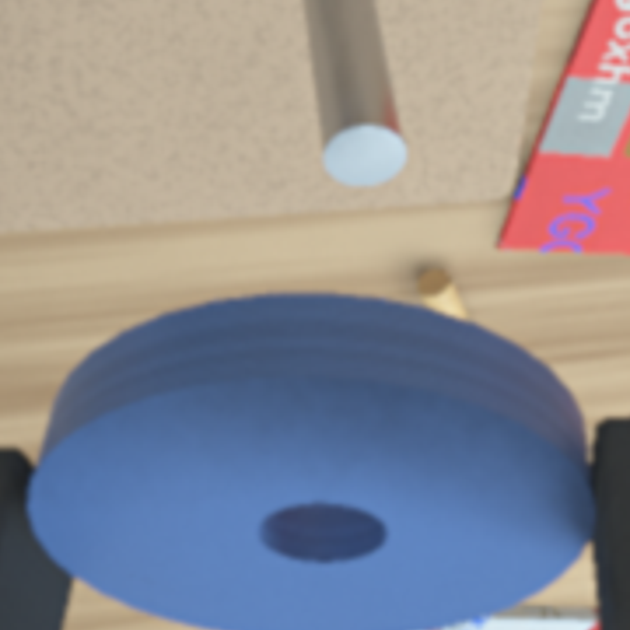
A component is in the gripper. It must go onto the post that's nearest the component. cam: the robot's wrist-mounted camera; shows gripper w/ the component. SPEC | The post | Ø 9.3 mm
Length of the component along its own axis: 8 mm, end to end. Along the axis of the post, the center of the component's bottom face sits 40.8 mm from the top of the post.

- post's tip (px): (365, 157)
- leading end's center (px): (329, 454)
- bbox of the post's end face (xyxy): [323, 126, 405, 186]
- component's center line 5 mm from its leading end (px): (325, 506)
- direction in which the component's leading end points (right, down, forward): [-0.06, -0.77, 0.63]
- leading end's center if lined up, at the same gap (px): (416, 468)
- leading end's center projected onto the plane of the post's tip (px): (293, 132)
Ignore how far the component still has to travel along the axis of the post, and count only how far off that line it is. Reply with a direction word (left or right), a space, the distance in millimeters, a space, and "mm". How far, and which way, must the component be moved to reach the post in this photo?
right 7.4 mm
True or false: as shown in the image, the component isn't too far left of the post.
False
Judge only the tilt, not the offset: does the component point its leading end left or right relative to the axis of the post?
right
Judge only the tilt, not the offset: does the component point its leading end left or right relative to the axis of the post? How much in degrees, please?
right, 9°
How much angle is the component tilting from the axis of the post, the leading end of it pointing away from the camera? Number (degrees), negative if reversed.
1
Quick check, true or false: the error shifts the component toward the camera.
True
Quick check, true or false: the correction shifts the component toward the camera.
False
